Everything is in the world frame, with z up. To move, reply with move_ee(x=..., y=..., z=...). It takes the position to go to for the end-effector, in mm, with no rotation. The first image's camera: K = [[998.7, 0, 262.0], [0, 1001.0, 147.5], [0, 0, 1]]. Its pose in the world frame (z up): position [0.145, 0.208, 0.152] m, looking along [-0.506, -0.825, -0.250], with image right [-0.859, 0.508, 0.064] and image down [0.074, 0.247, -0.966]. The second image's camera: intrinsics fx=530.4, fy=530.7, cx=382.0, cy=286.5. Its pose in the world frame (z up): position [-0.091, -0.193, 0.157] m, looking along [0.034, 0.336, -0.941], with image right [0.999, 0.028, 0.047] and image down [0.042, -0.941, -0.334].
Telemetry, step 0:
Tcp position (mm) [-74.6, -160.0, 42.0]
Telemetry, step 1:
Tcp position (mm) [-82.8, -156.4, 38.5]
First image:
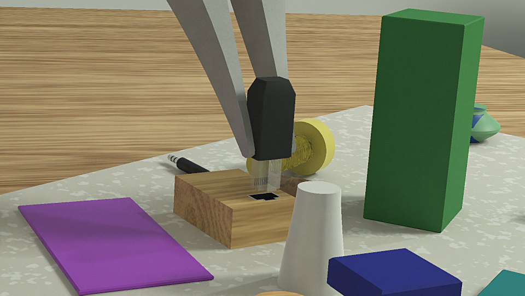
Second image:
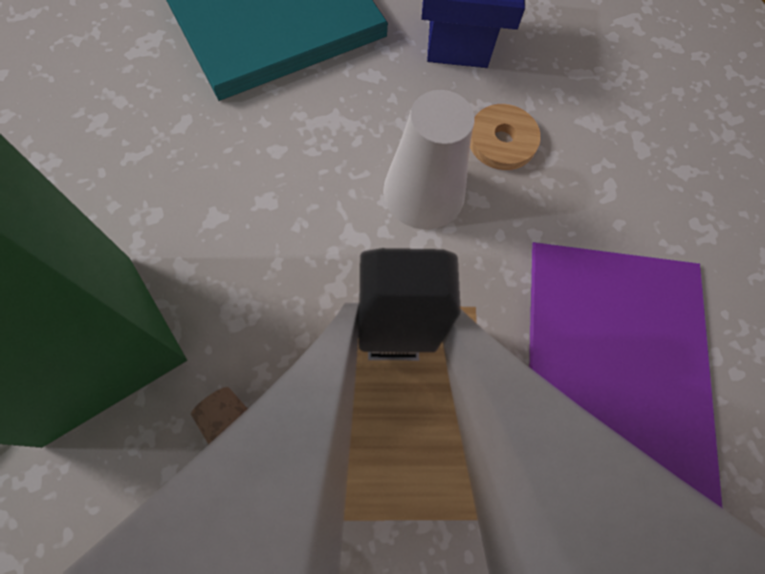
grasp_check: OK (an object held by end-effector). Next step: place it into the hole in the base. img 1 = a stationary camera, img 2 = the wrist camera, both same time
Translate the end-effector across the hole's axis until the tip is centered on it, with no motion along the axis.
move_ee(x=-82.6, y=-156.4, z=38.5)
